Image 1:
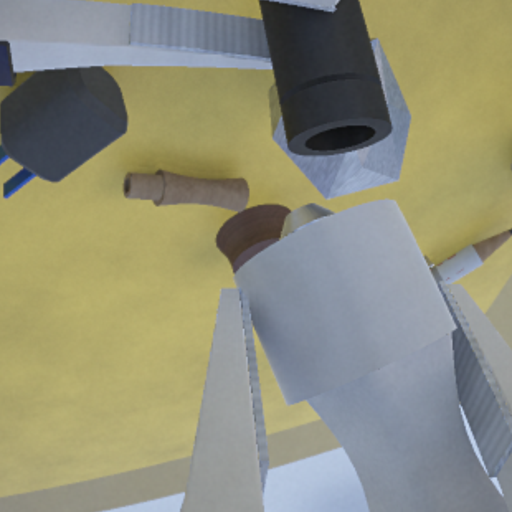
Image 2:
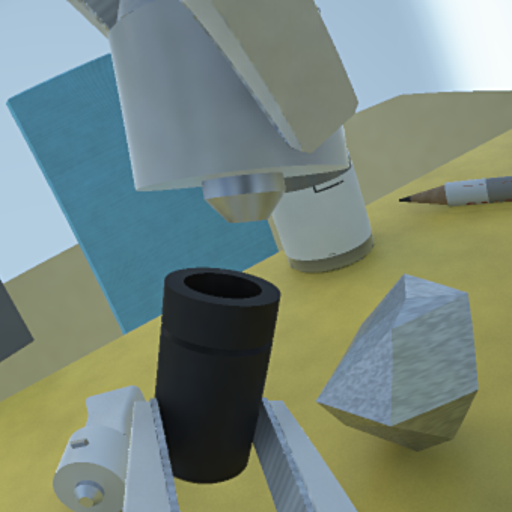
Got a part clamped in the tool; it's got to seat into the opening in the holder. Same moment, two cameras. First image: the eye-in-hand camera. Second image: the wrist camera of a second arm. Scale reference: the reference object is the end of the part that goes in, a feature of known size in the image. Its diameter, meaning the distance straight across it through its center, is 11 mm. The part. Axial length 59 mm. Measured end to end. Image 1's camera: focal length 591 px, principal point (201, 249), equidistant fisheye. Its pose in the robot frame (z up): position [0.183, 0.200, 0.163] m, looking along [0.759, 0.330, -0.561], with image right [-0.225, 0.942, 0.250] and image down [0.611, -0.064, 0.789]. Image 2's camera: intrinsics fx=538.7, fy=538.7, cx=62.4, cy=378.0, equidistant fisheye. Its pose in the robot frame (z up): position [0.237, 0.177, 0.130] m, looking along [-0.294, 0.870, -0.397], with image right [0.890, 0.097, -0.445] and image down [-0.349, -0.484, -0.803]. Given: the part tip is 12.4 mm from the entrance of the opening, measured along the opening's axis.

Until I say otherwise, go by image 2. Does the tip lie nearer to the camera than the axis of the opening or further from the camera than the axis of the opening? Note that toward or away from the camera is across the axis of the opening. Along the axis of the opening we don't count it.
Nearer
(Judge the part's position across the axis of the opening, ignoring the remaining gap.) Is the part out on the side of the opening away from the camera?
No
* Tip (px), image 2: (248, 221)
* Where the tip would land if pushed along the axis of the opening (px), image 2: (238, 308)
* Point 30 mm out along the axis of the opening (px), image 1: (371, 311)
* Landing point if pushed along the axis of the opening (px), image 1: (287, 138)
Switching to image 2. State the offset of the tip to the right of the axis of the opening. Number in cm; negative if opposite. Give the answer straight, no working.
+0.27
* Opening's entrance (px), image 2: (222, 284)
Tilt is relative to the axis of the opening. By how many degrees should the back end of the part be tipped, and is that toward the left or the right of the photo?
13°, toward the right.
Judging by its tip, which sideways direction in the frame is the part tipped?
Right
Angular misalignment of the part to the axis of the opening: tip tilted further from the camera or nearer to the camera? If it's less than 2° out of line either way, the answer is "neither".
Nearer
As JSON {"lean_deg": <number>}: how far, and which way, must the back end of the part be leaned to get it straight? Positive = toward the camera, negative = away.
{"lean_deg": 9}
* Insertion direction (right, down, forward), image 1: [-0.13, -0.98, 0.16]
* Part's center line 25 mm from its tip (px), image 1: (366, 354)
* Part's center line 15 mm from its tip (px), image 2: (231, 110)
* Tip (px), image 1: (300, 211)
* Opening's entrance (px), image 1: (340, 138)
